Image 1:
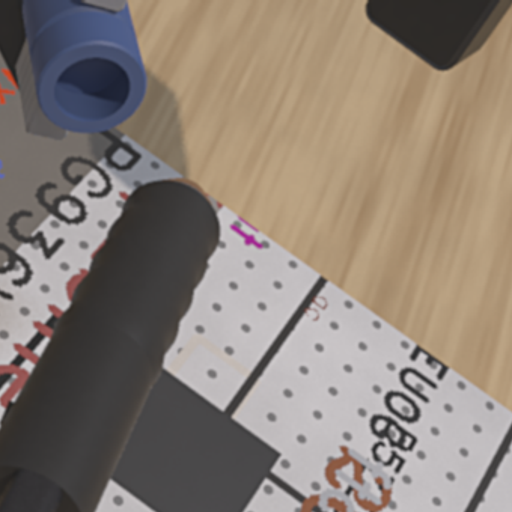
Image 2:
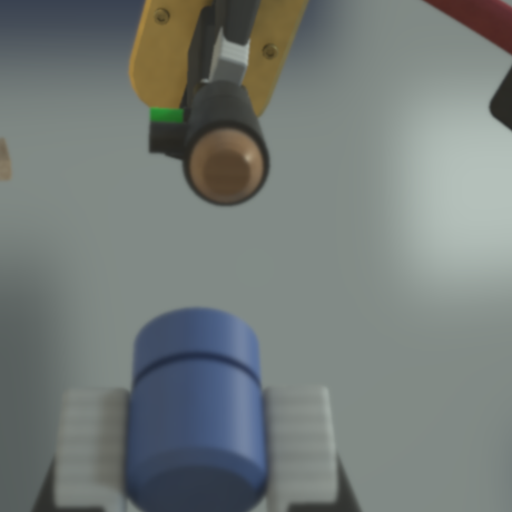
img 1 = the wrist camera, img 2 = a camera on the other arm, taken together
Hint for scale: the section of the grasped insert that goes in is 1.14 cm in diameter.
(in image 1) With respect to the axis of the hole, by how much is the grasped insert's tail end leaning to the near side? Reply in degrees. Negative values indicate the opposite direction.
16
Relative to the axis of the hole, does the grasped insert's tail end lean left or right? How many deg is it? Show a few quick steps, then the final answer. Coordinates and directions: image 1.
Tip at (182, 201)
50 mm back along its center line: (72, 418)
If it were straight, that would be at (256, 484)
The difference has a component of 161.6 px left
At about 8.66 px/mm, that's 161.6 / 8.66 = 18.7 mm
Its tail end leans asin(18.7 / 50) = 22° that way, so its tip points right
Final answer: 22° left
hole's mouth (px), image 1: (92, 90)
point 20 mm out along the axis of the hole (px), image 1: (110, 174)
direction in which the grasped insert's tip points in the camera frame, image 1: [0.31, -0.62, 0.72]
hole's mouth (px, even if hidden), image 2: (196, 348)
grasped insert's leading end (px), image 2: (226, 172)
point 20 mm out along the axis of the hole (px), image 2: (196, 249)
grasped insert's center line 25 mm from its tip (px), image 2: (224, 144)
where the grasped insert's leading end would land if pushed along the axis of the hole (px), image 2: (232, 308)
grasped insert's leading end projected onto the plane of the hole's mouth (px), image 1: (150, 76)
